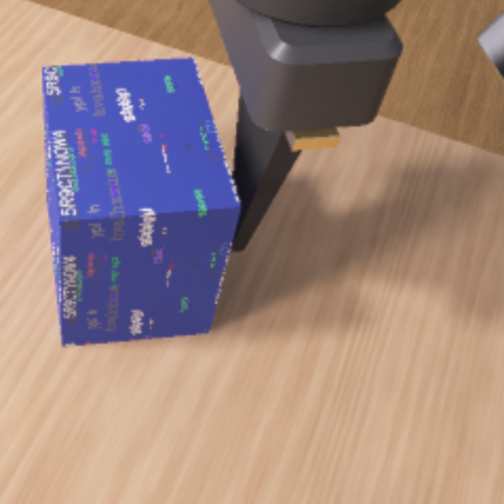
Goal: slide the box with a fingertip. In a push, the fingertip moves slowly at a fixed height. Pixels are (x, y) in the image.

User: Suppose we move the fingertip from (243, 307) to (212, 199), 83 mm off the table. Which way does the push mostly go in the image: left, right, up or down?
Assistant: up

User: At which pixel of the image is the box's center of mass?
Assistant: (127, 203)

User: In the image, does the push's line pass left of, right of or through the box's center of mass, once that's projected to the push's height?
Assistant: Right of it

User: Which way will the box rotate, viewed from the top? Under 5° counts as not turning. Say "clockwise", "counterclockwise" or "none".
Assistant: counterclockwise
